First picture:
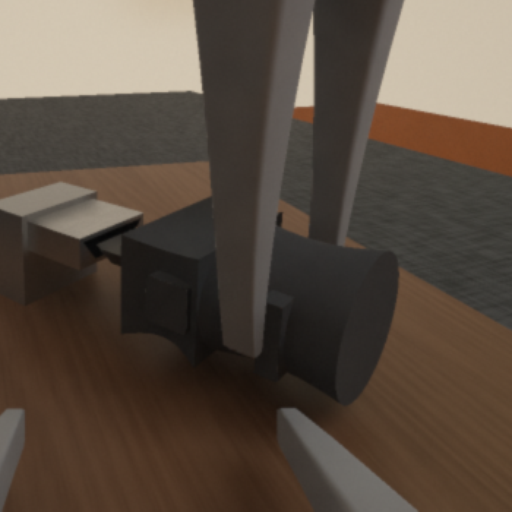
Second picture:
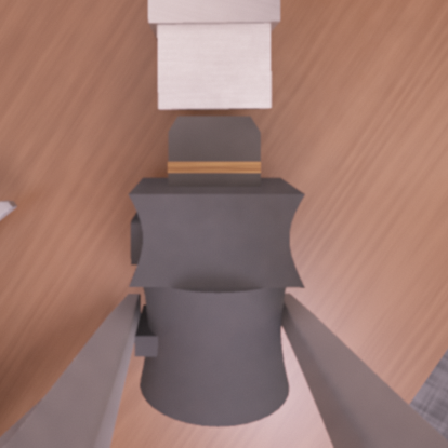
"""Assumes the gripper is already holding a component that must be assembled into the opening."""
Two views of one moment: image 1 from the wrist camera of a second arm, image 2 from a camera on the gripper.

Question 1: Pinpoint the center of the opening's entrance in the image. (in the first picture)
(113, 239)
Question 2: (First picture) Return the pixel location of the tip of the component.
(118, 242)
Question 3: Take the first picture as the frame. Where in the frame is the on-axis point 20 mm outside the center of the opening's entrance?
(157, 254)
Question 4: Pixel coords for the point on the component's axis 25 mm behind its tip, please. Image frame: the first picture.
(174, 261)
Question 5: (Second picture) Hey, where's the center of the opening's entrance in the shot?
(213, 108)
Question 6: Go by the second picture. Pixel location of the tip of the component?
(213, 115)
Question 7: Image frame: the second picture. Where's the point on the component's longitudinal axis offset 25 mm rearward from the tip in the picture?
(213, 190)
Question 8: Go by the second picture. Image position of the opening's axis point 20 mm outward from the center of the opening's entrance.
(214, 169)
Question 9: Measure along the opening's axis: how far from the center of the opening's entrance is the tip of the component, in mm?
2.3 mm
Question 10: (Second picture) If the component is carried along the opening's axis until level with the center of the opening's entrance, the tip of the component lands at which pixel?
(213, 108)
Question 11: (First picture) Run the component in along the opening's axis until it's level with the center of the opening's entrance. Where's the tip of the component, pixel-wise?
(113, 240)
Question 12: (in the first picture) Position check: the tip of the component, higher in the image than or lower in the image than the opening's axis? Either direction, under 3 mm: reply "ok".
ok
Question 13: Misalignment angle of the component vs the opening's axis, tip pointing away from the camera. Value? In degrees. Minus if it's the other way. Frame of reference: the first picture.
0
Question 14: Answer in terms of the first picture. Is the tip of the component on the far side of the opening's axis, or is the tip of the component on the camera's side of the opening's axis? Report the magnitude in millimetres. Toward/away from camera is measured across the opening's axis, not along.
0.1 mm to the far side
